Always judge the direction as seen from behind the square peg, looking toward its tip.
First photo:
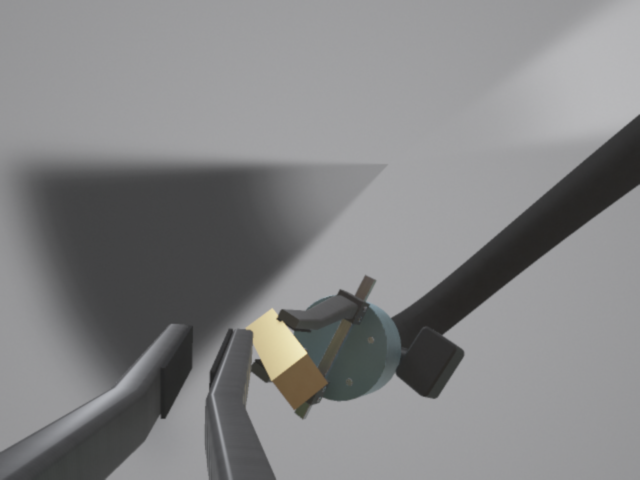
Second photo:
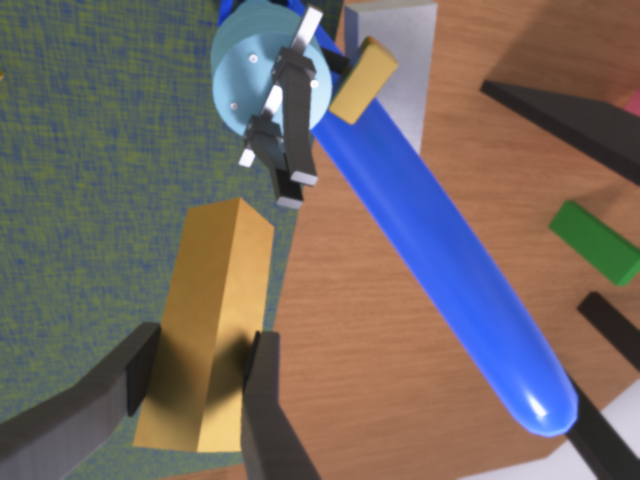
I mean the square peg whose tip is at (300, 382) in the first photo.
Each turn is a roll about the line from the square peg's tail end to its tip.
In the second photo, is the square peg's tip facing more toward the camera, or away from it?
Away
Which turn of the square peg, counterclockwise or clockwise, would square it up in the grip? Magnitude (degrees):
29 deg clockwise
